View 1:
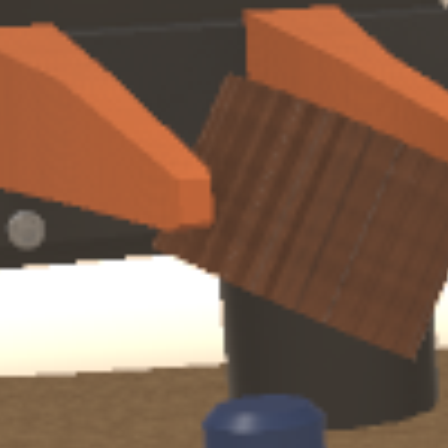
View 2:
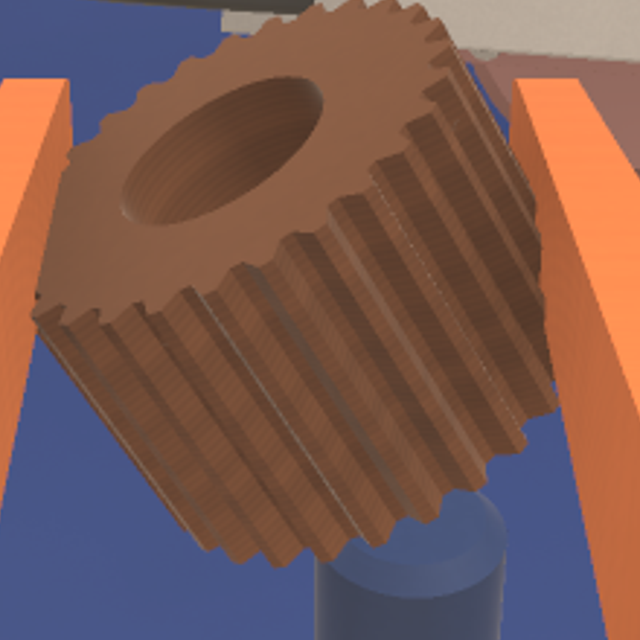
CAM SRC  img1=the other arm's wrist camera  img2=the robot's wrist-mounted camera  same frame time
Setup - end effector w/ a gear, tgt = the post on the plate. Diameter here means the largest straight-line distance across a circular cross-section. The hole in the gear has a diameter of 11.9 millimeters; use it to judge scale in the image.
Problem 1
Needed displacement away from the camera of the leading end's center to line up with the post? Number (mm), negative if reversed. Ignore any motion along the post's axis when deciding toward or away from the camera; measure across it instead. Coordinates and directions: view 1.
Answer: -0.5
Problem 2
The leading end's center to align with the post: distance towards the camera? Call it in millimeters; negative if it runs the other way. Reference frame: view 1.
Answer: 0.5
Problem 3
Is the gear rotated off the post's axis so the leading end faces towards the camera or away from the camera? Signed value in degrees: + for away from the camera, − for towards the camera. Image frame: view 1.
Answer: -8
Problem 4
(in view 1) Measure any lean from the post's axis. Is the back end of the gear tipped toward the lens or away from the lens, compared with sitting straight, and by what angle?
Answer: Away from the lens, 8°
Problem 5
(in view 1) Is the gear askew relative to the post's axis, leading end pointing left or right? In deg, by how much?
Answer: left, 27°
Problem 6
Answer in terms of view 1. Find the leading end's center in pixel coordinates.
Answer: (282,303)
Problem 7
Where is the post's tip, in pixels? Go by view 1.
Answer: (262,404)
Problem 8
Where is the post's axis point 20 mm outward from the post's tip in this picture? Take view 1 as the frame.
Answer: (247,187)
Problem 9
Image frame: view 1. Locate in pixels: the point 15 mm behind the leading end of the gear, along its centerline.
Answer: (347,152)
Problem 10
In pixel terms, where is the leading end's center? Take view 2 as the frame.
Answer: (370,384)
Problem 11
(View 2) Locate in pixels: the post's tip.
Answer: (411,514)
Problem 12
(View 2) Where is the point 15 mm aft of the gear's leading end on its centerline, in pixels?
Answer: (239,178)
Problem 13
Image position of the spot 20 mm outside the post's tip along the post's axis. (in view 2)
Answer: (424,216)
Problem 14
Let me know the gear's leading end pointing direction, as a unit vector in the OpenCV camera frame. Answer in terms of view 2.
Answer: [0.47, 0.76, 0.45]
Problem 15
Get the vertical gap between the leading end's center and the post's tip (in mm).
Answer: 9.1 mm
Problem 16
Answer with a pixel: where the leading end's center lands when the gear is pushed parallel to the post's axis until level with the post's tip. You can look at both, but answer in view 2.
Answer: (367,513)
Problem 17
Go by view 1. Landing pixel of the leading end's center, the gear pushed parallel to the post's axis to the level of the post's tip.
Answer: (289,401)
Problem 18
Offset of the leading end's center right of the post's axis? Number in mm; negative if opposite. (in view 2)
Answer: -2.5
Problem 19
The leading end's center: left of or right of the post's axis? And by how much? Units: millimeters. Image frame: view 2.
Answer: left, 2.5 mm
